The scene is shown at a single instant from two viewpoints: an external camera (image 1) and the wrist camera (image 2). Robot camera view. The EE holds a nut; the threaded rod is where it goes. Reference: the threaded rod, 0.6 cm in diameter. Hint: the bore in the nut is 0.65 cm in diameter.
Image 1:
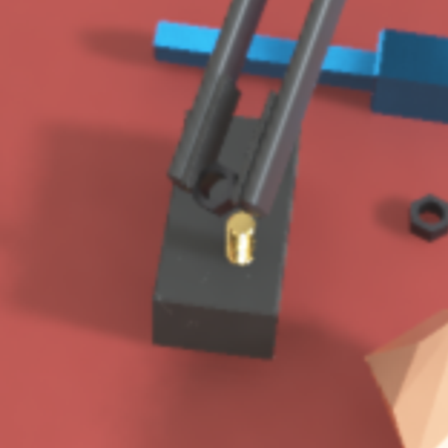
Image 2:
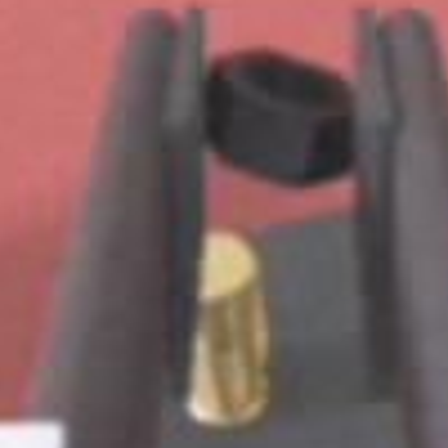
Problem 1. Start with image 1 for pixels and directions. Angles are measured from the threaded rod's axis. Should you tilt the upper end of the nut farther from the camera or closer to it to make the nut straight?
farther
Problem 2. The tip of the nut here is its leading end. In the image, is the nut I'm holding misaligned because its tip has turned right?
Yes
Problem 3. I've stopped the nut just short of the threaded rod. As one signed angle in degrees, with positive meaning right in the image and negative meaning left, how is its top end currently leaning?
-24.6°
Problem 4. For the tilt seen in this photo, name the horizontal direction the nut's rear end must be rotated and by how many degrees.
Right, 24.6°
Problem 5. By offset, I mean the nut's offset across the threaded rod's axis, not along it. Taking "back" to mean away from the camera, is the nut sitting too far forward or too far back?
too far back
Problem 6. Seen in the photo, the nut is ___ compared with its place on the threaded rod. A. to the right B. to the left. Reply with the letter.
B
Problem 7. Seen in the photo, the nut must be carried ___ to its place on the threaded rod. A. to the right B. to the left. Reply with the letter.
A
